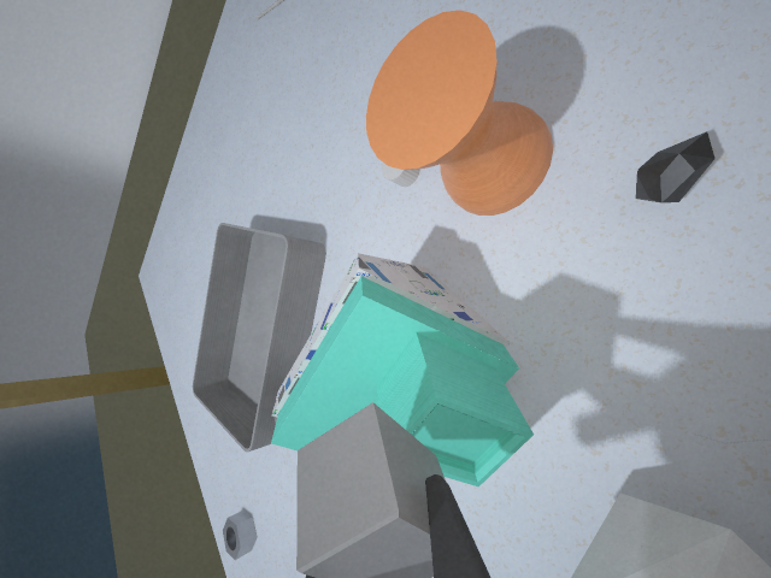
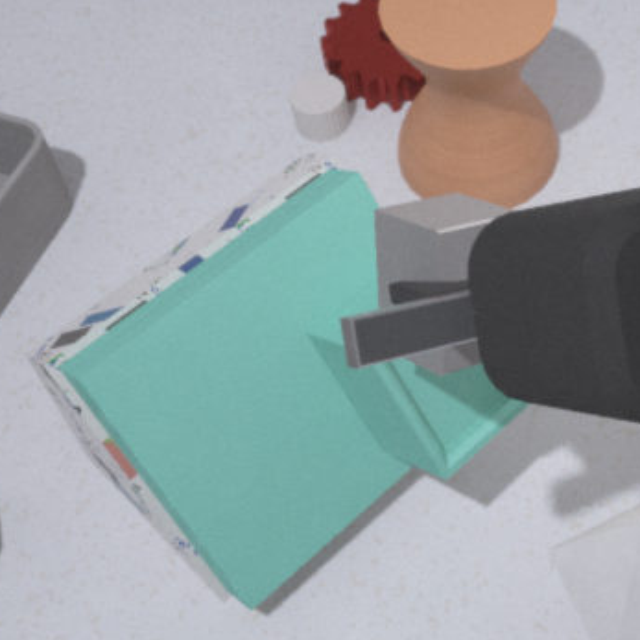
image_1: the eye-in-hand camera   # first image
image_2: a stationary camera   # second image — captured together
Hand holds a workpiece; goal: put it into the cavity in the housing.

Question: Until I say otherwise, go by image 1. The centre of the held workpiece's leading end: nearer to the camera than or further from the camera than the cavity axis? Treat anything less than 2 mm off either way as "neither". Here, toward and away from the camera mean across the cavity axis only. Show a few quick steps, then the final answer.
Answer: Image 1: leading end at [372, 451], cavity at [459, 446]
Image 2: leading end at [417, 268], cavity at [453, 379]
Let g be the gap along the axis, d the offset away from image 1's camera, and s the offset to the right in image 1
s ≈ -29.3 mm
In image 1 it looks -5.5 mm out along the axis: 0.82 g + 0.56 d + 0.07 s = -5.5
In image 2 it looks -24.2 mm across the axis (down is positive): 0.99 d - 0.12 s = -24.2
Solving: g = 14.9 mm, d = -28.0 mm
Answer: nearer

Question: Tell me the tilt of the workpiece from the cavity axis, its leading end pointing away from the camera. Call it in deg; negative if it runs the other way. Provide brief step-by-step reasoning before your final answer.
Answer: If it were straight, the workpiece would be seen about 54° from end-on
It's seen about 58° from end-on
Its tail end leans 58 - 54 = 4° further from the camera, so its leading end points nearer to the camera
Answer: -4

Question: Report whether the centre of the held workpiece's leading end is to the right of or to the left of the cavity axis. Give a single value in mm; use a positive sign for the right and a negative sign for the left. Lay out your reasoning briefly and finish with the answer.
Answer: Leading end at [372, 451], cavity at [459, 446]
Gap along the axis ≈ 15.0 mm
Pushed straight in, it lands at [369, 412]
Its miss has a component of 80.5 px to the left
Scale that way ≈ 2.75 px/mm
Offset = 80.5 / 2.75 = 29.3 mm
Answer: -29.3

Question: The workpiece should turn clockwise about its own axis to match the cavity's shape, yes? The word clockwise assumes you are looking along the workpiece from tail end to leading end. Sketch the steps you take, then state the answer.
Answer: Across its leading end, its midline runs from [340, 471] to [405, 430]
Matched to the cavity, that would run from [353, 475] to [393, 425]
So it's rolled about 26° clockwise
Answer: no
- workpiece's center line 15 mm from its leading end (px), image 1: [382, 503]
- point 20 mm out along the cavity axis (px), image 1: [477, 500]
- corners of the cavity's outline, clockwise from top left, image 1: [439, 408], [518, 438], [476, 478], [399, 454]
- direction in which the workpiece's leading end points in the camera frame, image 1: [-0.22, -0.51, 0.83]
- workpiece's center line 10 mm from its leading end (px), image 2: [439, 277]
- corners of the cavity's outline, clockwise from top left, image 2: [386, 356], [456, 298], [516, 399], [450, 459]
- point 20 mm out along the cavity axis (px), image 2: [491, 392]
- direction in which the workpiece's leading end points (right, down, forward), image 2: [-0.65, -0.19, 0.73]
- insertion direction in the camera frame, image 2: [-0.60, -0.09, 0.80]
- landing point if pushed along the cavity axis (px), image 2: [390, 262]

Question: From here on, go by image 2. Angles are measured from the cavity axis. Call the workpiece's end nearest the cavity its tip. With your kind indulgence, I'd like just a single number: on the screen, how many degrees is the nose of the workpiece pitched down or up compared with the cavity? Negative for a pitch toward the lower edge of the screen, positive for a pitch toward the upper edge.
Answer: +5°

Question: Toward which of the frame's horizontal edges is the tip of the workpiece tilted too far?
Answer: Toward the top edge

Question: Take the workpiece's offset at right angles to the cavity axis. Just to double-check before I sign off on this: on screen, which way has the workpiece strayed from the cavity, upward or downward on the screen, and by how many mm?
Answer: Upward, 26.2 mm
